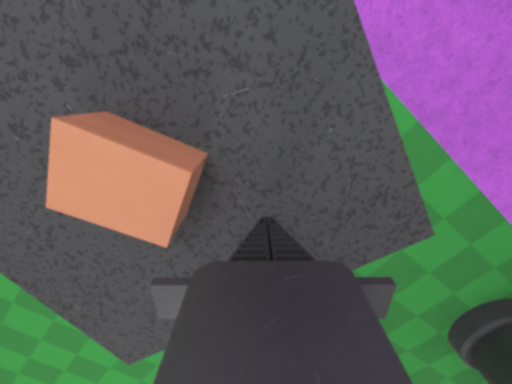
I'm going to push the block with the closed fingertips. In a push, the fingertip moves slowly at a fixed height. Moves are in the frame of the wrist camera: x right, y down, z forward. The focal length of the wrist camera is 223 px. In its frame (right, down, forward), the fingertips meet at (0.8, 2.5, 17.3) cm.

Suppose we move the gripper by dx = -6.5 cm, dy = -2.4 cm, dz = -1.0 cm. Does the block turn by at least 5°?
No.

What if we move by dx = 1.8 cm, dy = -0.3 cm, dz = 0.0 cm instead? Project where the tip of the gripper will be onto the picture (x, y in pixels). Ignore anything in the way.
(289, 219)

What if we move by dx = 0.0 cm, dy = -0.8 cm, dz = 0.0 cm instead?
(266, 214)
